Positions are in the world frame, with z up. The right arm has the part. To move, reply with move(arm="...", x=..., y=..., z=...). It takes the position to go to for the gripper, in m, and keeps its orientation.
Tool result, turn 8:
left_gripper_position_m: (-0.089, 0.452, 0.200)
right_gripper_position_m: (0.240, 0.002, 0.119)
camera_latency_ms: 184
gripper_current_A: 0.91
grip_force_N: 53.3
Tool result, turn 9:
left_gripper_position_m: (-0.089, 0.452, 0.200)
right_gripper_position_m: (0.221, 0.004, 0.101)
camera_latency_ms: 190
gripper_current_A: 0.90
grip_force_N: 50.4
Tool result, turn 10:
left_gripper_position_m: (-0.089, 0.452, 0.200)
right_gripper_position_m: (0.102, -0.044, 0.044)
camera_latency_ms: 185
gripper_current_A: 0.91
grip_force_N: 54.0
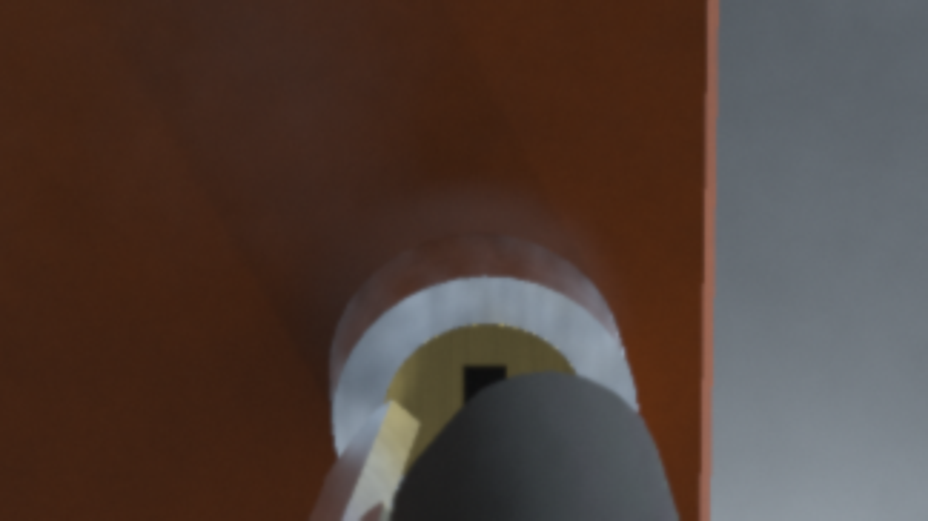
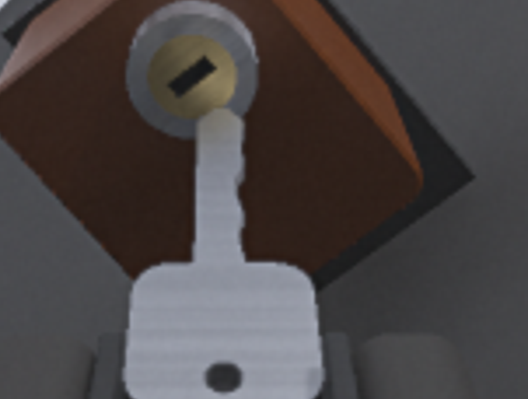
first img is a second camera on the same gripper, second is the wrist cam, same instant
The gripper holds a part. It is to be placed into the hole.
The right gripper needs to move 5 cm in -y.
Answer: move(arm="right", x=0.102, y=-0.094, z=0.044)
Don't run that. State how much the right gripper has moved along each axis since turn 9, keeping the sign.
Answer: (-0.119, -0.048, -0.057)
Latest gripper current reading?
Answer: 0.91 A
